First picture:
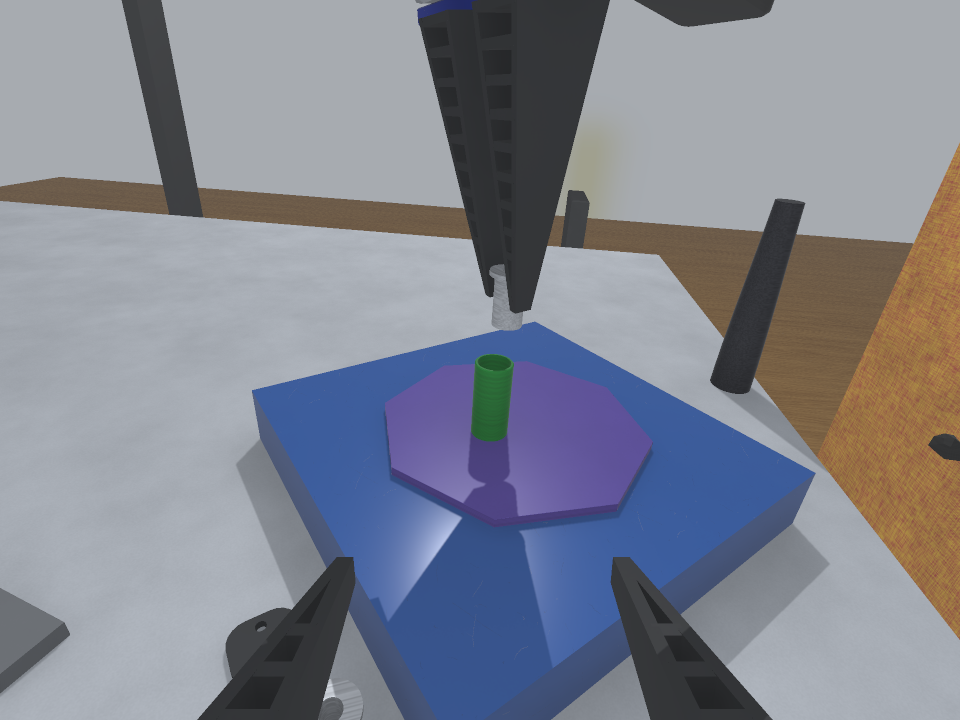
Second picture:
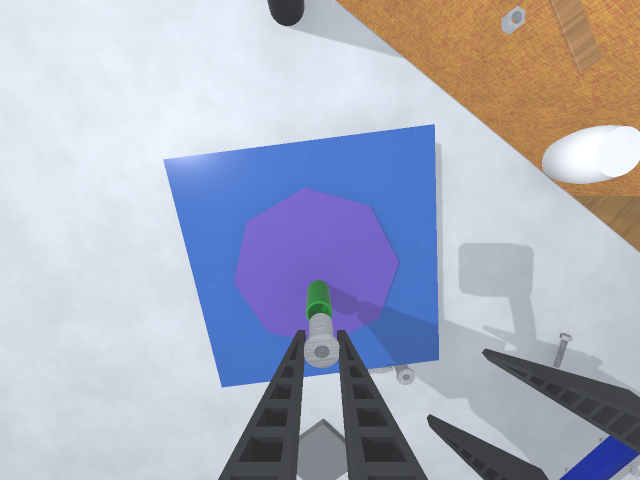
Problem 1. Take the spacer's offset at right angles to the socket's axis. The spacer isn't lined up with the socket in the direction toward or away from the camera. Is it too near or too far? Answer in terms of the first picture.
Too far
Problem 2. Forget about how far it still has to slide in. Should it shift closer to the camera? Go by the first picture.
Yes
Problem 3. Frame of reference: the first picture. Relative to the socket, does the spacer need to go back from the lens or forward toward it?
Forward toward the lens, 1.9 mm.
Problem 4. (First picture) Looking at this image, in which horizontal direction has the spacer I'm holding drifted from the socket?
To the right.
